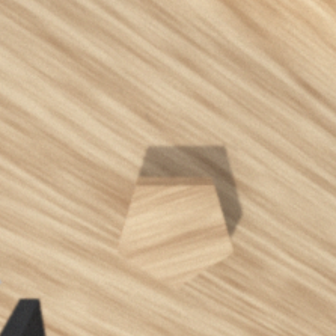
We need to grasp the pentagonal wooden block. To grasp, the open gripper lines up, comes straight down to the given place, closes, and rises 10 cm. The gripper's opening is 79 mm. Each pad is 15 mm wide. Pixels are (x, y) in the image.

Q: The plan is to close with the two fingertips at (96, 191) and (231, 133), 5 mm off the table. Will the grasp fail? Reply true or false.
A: true
